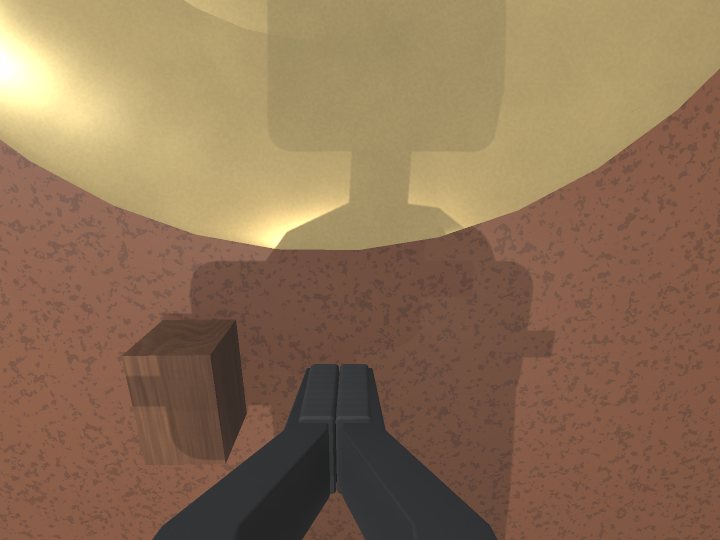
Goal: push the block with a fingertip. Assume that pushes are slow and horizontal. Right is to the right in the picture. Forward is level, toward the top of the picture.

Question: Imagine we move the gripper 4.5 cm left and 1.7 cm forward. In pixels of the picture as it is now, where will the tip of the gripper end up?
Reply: (178, 346)

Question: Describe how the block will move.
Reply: It slides, and turns counterclockwise by about 40° (seen from above).

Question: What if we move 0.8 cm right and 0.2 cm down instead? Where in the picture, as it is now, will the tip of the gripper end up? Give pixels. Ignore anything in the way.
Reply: (366, 393)

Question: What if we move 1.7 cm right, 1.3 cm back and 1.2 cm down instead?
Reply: (393, 406)
